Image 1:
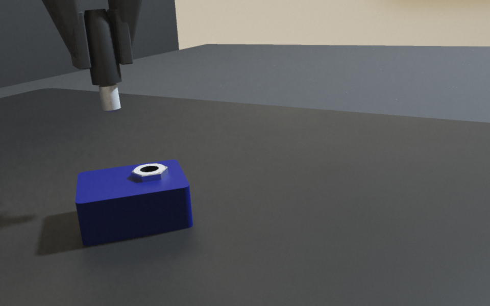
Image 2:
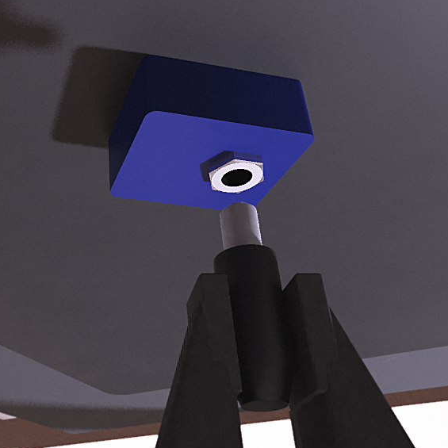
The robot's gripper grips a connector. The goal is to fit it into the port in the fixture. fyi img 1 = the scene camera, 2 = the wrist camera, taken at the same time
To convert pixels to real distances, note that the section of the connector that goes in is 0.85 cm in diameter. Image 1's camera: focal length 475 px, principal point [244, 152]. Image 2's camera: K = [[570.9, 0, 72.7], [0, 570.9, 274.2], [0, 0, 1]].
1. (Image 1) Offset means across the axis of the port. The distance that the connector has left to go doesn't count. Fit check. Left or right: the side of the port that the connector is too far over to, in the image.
Left

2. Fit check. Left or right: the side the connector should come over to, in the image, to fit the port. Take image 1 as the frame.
Right

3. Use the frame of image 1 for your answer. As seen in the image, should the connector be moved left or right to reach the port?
Right

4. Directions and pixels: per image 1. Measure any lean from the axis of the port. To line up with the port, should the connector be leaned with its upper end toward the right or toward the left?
Its upper end should be leaned toward the right.

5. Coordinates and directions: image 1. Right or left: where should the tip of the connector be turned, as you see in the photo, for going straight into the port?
left

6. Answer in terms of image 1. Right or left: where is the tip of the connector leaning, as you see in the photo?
right

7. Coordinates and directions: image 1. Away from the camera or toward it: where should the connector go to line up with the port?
Toward it
